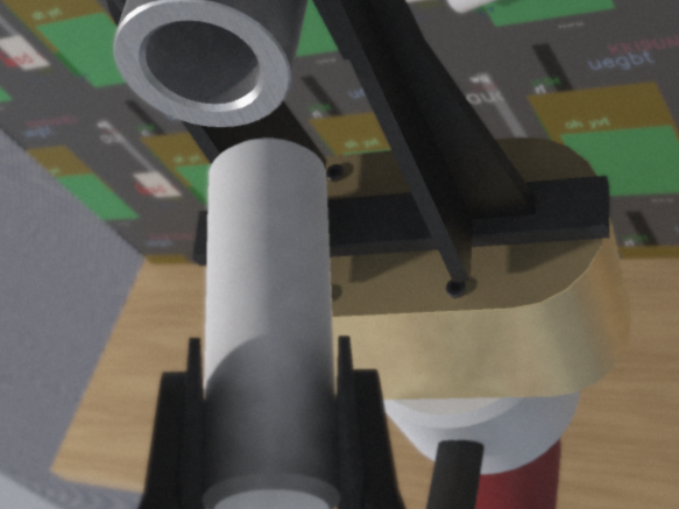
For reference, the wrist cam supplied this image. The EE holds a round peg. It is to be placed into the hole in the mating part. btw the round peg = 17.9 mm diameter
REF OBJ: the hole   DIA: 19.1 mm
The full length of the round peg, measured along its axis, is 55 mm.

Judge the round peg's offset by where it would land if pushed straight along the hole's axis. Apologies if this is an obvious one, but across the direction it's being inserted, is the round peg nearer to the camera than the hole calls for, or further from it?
nearer
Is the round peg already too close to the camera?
Yes
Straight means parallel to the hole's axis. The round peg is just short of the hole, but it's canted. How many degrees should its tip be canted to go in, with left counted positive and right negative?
-10.0°
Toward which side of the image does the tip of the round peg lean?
Left
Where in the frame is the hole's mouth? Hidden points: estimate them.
(201, 68)
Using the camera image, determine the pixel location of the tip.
(267, 169)
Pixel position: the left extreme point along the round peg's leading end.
(219, 163)
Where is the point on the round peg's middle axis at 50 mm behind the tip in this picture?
(271, 471)
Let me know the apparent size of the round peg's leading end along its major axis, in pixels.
96 px
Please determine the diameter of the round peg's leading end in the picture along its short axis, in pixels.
59 px
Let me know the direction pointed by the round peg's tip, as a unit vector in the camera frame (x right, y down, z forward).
[-0.02, -0.86, 0.52]
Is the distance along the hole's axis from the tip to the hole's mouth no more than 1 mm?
no
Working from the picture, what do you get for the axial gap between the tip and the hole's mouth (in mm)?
18.9 mm
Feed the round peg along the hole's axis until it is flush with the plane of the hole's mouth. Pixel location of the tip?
(286, 78)
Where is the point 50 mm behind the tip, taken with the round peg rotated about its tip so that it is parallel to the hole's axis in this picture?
(204, 466)
